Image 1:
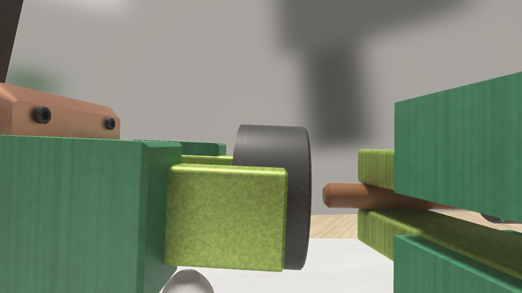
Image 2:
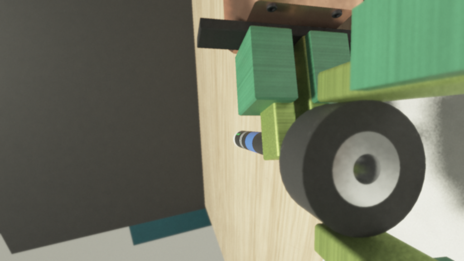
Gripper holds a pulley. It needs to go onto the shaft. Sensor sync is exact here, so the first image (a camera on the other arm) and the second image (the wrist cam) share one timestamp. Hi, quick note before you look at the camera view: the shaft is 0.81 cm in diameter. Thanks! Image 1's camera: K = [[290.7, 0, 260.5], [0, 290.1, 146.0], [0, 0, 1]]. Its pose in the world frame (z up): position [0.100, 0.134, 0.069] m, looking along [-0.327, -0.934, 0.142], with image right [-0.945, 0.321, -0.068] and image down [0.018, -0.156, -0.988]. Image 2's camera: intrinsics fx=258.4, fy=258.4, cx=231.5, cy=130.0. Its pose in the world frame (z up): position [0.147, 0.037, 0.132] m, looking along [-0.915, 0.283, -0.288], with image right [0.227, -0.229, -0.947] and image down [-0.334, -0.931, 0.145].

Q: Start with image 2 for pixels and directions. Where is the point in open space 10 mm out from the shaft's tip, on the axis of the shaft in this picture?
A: (335, 157)

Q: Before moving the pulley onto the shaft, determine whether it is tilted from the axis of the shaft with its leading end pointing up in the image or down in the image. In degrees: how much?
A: 1 deg up

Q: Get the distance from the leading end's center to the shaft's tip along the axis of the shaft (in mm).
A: 6.7

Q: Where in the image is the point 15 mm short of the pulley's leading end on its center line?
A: (355, 166)

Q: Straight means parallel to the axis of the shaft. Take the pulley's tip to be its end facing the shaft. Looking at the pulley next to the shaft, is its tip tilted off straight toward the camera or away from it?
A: Its tip is tilted off away from the camera.

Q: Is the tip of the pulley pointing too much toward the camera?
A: No

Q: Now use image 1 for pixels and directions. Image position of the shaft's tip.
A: (323, 195)

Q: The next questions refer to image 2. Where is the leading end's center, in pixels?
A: (331, 159)

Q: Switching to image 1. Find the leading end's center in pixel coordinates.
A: (302, 195)

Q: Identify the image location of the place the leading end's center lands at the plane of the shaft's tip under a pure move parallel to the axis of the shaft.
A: (323, 196)

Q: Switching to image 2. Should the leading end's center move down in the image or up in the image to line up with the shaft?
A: Up

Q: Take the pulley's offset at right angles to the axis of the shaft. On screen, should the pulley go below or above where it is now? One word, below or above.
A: above

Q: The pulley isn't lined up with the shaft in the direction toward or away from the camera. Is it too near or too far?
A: Too far

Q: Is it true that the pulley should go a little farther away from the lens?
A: No

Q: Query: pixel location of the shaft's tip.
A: (321, 154)

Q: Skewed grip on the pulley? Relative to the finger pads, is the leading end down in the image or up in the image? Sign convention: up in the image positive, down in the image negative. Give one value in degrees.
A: 0

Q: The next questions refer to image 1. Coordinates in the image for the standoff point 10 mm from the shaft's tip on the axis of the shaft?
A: (292, 195)

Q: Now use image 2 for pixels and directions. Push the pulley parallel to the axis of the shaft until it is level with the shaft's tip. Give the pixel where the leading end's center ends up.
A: (322, 157)
